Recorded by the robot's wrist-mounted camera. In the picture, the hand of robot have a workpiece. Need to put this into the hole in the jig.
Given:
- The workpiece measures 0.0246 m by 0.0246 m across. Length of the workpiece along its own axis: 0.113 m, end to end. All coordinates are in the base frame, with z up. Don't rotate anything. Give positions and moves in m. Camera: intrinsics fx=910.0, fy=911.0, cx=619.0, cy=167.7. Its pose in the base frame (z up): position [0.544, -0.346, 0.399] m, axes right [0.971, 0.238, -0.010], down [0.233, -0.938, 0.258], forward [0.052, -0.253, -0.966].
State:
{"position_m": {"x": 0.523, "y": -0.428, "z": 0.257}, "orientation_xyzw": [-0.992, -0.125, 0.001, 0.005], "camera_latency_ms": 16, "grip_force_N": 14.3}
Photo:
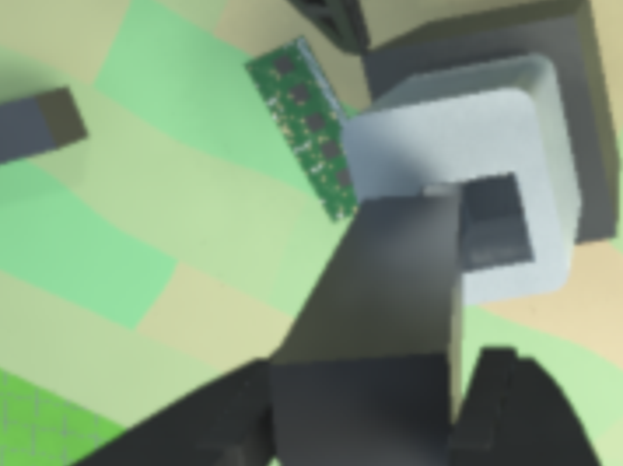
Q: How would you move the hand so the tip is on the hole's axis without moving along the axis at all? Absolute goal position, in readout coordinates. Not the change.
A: {"x": 0.538, "y": -0.421, "z": 0.257}

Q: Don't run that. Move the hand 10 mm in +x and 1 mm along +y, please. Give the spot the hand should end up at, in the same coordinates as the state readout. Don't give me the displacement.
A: {"x": 0.533, "y": -0.427, "z": 0.257}

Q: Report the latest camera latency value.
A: 16 ms
